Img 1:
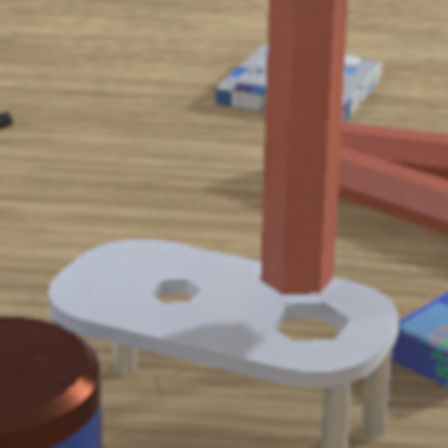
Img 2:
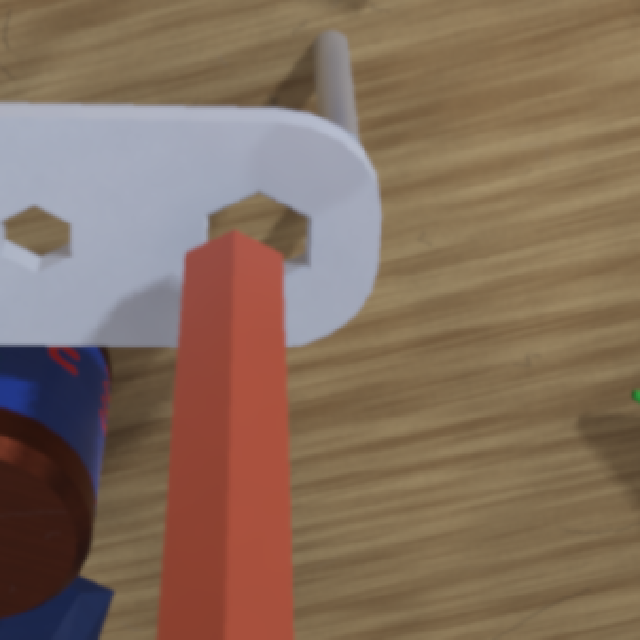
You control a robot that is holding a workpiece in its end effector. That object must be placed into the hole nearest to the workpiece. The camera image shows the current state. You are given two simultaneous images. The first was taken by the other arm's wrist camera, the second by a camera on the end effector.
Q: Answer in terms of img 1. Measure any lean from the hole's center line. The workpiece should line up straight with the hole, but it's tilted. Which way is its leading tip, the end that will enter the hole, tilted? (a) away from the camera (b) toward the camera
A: b
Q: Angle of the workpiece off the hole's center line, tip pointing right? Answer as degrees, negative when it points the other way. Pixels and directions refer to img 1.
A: -1
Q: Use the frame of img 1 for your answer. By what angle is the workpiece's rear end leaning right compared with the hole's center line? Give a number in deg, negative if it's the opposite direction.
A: 1
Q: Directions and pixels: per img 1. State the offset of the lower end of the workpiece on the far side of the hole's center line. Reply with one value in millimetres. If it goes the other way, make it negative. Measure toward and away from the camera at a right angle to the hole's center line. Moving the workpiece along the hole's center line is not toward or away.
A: 1.6
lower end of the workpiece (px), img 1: [296, 279]
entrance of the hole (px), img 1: [309, 321]
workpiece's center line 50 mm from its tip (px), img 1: [307, 25]
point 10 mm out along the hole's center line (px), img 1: [310, 275]
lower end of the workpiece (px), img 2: [233, 277]
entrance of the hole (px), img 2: [257, 242]
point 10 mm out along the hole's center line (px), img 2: [257, 291]
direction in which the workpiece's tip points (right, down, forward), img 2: [-0.01, -0.40, 0.92]
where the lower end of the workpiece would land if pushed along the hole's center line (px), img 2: [234, 238]
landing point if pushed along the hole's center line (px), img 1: [295, 316]
